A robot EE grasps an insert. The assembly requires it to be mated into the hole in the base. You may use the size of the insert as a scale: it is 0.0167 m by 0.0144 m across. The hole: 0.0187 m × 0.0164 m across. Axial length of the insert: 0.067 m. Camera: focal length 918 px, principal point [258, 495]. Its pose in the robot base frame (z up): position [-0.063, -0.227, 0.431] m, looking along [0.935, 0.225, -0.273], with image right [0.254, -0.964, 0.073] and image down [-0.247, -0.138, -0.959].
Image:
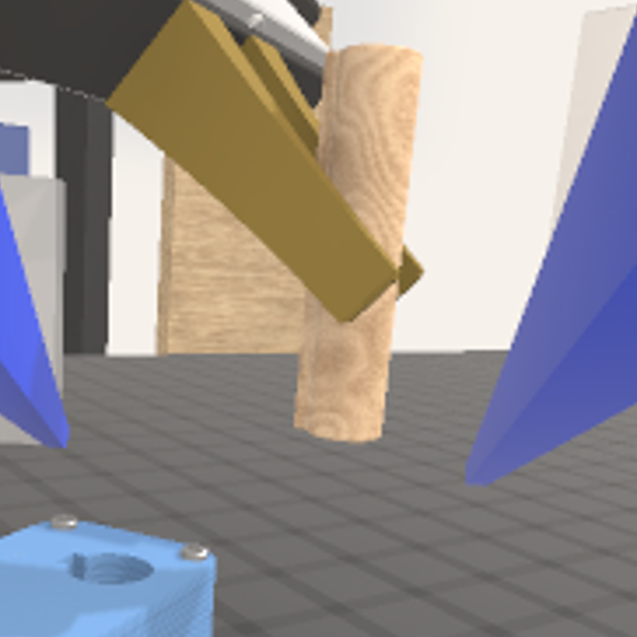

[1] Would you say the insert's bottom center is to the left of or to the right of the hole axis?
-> right

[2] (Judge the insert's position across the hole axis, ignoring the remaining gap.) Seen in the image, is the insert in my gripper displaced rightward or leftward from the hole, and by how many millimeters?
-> Rightward, 42.7 mm

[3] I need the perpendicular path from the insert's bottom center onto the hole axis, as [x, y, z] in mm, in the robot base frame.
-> [-18.8, 39.1, 0.0]

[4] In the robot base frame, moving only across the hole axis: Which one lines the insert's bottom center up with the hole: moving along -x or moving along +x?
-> -x

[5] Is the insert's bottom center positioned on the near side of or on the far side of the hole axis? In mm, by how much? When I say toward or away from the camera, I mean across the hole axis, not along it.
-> far side, 7.6 mm

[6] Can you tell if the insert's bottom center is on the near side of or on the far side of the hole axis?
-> far side

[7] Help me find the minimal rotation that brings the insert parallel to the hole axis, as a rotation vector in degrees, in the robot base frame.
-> [0, 0, 0]

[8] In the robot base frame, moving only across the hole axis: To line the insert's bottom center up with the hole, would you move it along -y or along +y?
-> +y

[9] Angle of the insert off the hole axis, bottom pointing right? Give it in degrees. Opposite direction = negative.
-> 0
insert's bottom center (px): [343, 434]
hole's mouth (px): [110, 568]
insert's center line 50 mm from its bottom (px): [370, 158]
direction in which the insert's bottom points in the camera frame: [-0.07, 0.96, 0.27]
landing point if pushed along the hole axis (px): [329, 568]
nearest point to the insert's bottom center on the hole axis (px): [114, 426]
